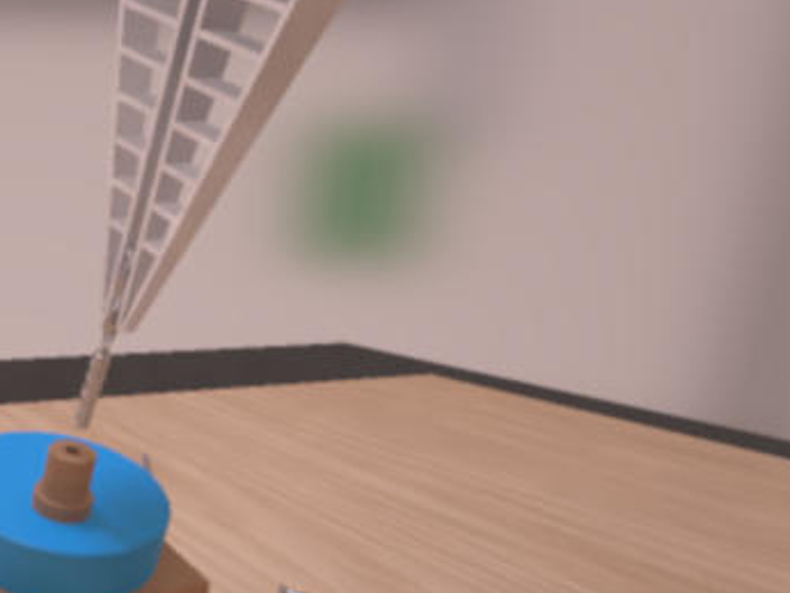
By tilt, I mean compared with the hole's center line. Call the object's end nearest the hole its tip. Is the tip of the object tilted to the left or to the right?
The tip is tilted to the left.

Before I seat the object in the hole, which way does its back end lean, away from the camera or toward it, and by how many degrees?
Toward the camera, by 6.4 degrees.

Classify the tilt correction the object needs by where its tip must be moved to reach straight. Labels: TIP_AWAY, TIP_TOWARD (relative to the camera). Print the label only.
TIP_TOWARD
